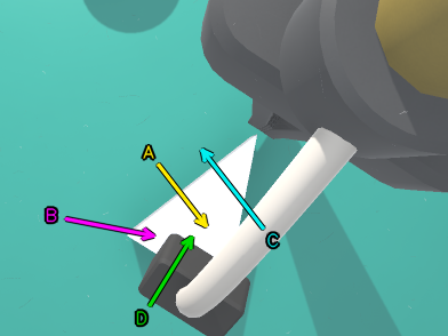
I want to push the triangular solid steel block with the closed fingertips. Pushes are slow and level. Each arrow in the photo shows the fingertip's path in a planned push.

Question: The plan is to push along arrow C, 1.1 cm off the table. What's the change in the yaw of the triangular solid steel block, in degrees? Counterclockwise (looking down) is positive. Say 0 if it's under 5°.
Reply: 39

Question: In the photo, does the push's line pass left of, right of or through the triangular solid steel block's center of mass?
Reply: Right of it

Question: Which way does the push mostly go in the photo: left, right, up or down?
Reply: up

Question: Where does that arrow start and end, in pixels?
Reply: From [263, 228] to [202, 150]
